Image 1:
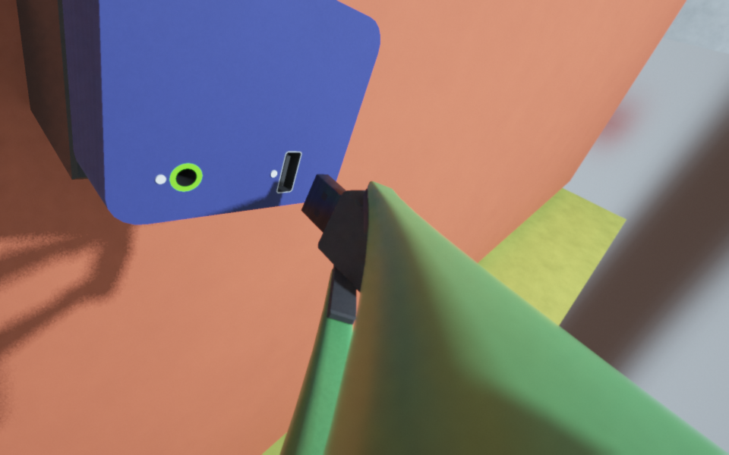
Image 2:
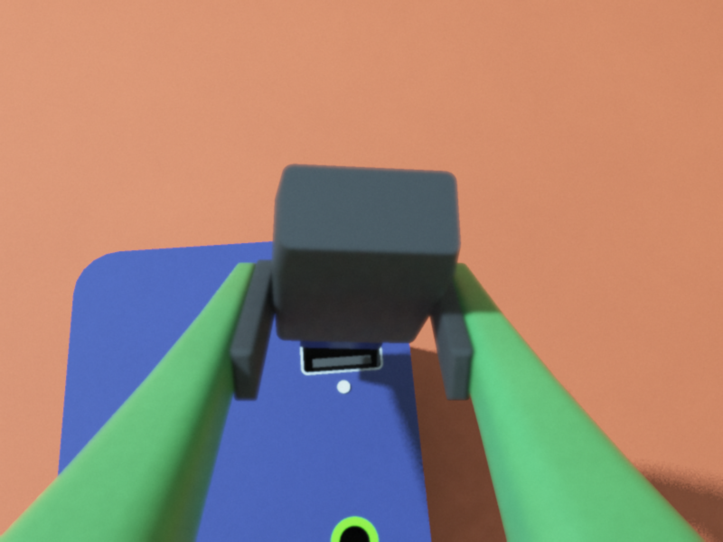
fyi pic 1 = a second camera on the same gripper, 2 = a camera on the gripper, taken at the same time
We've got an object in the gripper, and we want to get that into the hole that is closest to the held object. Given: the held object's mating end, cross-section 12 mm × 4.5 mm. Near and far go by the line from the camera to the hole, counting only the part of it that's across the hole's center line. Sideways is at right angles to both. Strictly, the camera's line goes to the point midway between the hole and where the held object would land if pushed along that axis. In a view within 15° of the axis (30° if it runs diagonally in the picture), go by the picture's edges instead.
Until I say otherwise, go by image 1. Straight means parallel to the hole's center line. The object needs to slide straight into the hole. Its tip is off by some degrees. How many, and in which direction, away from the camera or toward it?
1.7 degrees, toward the camera.

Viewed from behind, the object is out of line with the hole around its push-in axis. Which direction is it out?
Clockwise

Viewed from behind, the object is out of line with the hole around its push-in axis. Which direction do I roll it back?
Counterclockwise

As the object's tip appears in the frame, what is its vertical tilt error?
Tip tilted up

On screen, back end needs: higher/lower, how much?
Higher, 4.3°
